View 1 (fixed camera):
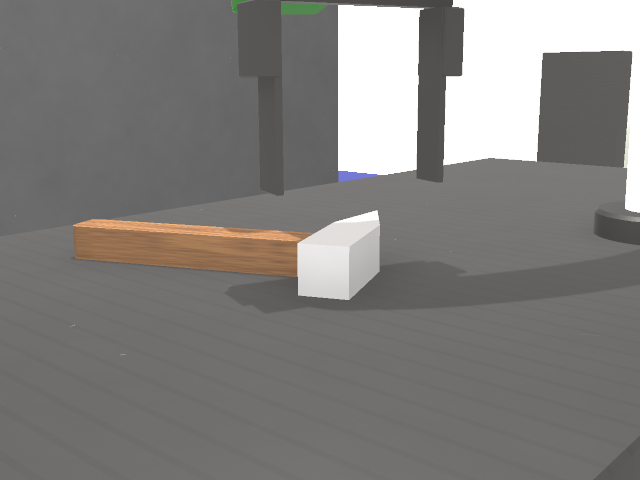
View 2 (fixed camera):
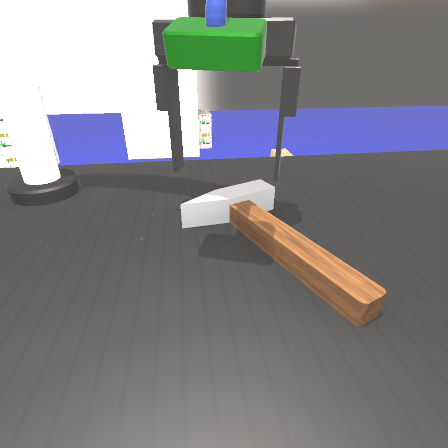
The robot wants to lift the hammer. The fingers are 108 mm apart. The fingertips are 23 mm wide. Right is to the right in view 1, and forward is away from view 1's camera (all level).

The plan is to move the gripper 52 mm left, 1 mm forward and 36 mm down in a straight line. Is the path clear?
No
